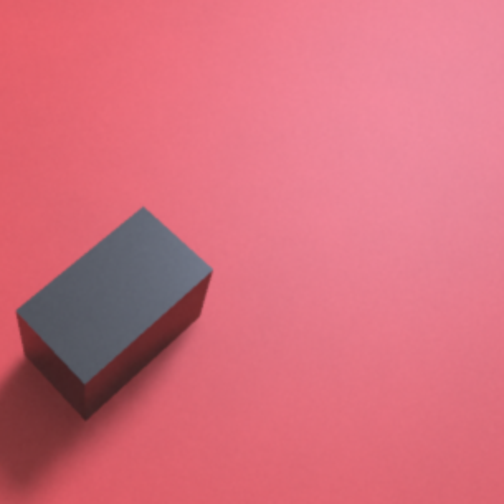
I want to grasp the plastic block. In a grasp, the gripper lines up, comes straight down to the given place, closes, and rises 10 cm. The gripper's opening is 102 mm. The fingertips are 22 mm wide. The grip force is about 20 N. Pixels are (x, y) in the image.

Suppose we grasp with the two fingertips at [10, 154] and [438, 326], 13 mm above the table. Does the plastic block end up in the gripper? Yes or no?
No
